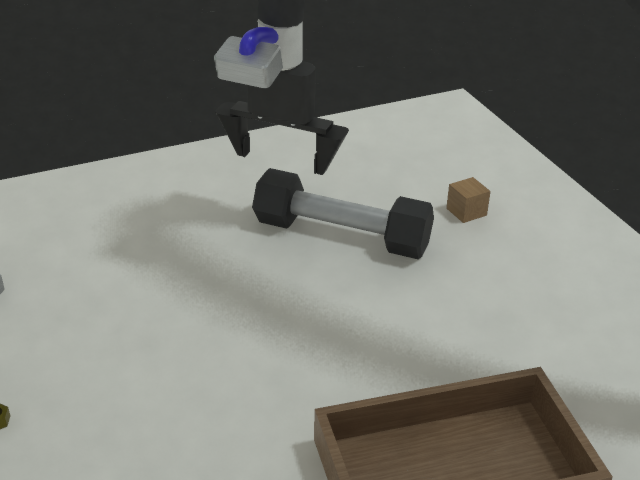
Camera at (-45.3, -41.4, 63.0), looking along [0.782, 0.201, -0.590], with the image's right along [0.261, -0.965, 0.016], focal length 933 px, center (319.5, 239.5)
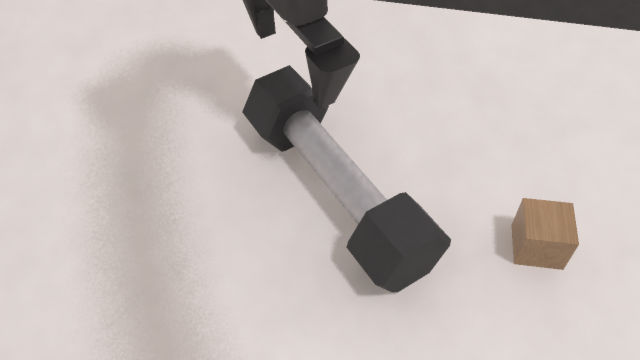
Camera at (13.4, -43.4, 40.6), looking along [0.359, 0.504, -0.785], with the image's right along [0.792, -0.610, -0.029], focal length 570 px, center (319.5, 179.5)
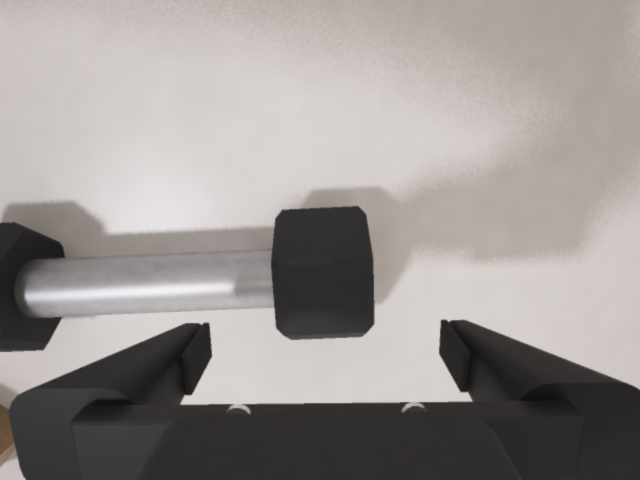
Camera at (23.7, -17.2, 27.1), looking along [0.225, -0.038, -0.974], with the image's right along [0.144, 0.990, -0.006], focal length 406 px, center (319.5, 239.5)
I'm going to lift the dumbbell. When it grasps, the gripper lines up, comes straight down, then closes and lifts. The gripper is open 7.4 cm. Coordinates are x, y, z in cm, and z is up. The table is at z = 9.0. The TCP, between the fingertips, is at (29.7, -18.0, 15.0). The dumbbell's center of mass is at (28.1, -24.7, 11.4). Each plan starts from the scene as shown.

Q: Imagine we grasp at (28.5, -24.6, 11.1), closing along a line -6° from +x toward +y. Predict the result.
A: It's held firmly, and lifts cleanly.

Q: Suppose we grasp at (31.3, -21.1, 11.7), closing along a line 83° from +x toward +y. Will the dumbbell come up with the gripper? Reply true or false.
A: false

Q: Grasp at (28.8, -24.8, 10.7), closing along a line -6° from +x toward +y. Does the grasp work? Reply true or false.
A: true
